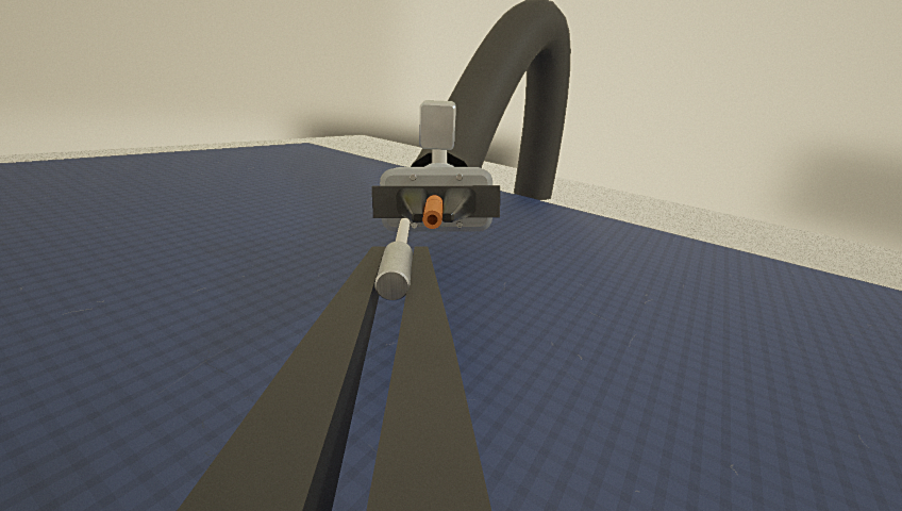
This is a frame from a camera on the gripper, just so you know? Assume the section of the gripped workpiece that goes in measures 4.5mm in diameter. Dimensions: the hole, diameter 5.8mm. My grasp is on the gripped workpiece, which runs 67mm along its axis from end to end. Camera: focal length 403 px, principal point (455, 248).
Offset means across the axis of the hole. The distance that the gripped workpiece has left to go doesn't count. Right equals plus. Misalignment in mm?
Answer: -12.9 mm
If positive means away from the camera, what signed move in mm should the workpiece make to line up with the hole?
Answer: +3.8 mm
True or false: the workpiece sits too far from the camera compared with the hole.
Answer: False
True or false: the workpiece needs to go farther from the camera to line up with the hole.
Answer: True
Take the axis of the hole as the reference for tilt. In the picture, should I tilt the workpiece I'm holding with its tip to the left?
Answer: No
